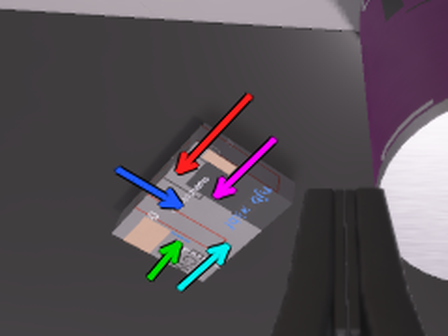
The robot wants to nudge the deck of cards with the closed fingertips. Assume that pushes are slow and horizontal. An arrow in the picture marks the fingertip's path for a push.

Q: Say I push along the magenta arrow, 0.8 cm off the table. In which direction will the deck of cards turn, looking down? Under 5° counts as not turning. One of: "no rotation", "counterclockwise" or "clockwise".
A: no rotation
